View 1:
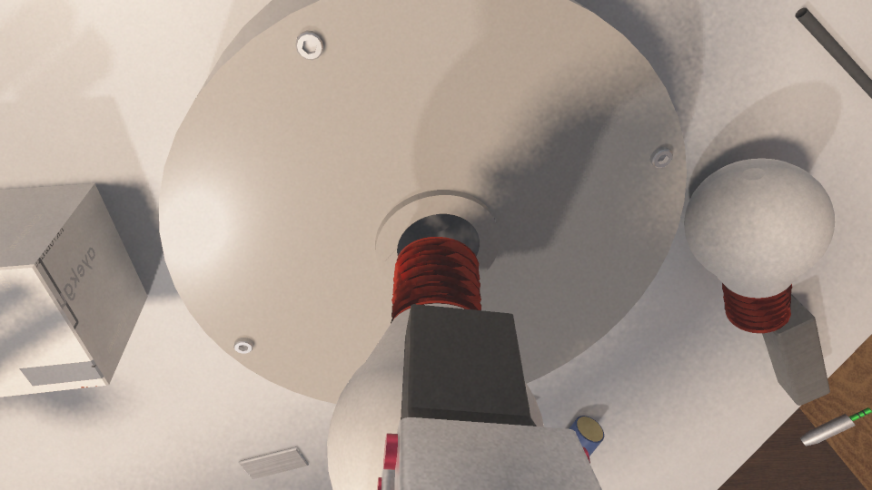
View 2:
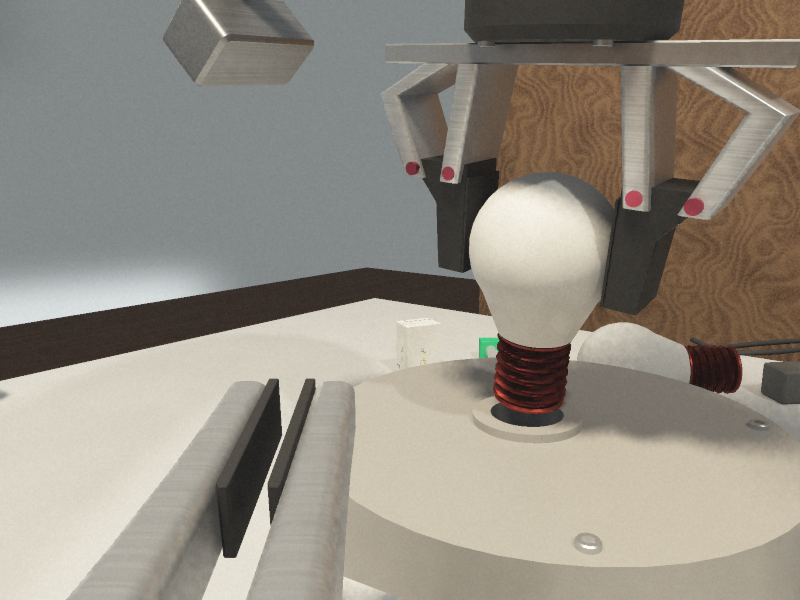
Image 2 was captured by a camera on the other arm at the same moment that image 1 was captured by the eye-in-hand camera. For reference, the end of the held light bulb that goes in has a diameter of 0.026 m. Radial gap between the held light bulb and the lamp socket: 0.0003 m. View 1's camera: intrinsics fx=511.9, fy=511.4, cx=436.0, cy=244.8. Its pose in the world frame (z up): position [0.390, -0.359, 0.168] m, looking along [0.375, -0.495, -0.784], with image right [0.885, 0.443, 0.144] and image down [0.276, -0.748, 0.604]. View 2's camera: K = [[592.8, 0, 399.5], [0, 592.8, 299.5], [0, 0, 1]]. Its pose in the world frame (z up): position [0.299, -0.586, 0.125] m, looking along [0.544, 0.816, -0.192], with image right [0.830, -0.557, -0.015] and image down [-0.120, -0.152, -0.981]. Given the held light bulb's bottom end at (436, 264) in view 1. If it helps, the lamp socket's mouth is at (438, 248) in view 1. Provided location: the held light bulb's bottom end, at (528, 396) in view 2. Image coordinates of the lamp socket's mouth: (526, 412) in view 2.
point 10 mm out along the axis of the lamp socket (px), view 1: (443, 268)
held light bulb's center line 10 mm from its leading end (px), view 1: (436, 289)
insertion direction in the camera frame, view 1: [-0.14, -0.60, 0.78]
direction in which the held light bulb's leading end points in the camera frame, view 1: [0.00, -0.70, 0.72]
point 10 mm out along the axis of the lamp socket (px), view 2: (527, 386)
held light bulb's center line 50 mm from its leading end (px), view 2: (542, 265)
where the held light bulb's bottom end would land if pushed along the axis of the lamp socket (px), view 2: (527, 414)
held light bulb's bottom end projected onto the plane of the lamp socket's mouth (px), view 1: (433, 251)
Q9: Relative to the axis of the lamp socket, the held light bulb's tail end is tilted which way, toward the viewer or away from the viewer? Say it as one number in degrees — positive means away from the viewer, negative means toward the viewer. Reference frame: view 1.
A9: 5
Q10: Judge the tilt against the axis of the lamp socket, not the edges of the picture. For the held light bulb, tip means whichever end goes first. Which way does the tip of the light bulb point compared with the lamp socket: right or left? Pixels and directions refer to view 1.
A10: Right
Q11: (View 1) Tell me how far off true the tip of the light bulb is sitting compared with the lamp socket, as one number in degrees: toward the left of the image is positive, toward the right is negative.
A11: -9°
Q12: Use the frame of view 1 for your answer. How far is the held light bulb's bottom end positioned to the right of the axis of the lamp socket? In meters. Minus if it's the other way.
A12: -0.0017
